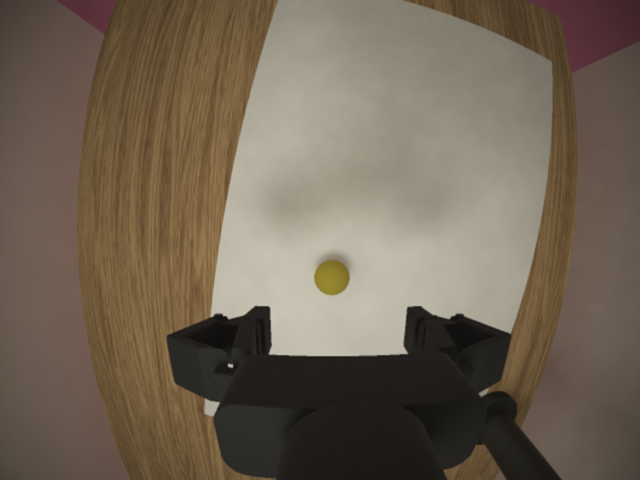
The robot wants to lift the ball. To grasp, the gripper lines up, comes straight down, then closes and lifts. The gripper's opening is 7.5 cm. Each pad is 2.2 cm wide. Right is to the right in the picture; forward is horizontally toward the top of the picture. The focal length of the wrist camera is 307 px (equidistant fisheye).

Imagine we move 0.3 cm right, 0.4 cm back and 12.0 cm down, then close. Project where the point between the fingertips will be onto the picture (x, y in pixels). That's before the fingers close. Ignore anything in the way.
(335, 281)

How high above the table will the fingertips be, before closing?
4.4 cm

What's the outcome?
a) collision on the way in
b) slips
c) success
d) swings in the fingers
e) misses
e

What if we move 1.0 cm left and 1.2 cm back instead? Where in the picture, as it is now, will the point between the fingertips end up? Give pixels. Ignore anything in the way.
(319, 347)

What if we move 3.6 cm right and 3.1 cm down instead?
(391, 308)
